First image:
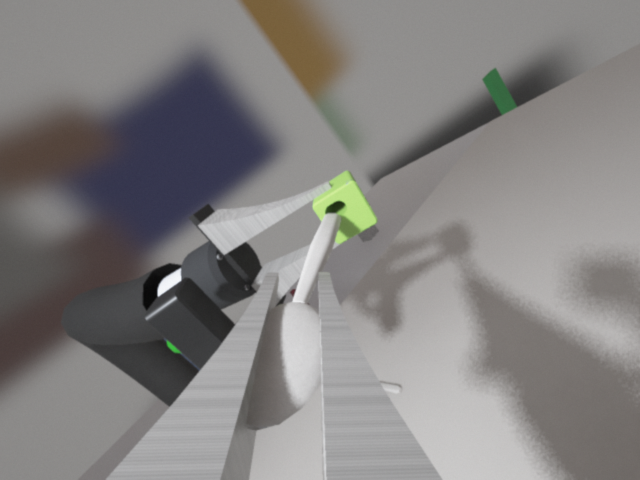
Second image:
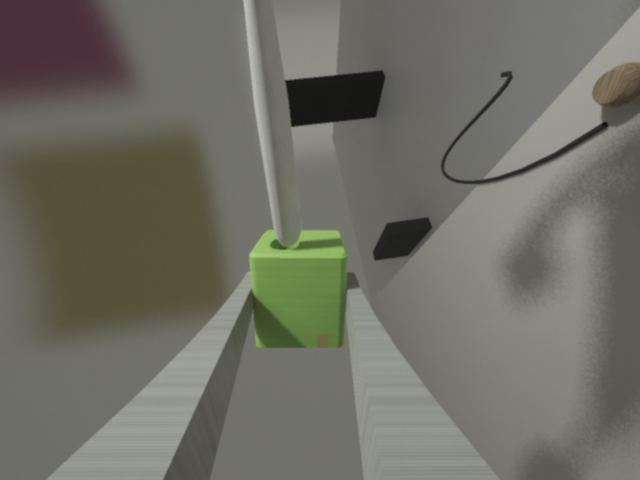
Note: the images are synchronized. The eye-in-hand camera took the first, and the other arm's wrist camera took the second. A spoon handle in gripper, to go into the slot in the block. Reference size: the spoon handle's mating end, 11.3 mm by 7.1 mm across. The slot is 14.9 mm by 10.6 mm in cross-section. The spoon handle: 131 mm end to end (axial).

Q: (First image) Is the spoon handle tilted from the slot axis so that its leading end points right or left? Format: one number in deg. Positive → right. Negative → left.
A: 10

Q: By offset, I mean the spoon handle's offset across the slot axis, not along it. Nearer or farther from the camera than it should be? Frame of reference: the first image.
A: farther

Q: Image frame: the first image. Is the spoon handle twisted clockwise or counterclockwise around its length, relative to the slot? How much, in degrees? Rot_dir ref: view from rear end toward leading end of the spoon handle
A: 31° clockwise
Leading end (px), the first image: (333, 216)
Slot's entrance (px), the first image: (335, 210)
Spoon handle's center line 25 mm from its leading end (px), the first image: (327, 231)
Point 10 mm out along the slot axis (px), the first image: (336, 215)
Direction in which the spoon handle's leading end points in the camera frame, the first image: [0.18, -0.42, 0.89]
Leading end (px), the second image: (290, 242)
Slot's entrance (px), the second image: (284, 243)
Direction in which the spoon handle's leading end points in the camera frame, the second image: [0.07, 0.90, 0.44]
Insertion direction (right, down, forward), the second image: [-0.01, 0.95, 0.30]
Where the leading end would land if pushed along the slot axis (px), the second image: (290, 246)
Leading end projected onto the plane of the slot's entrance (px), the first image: (333, 216)
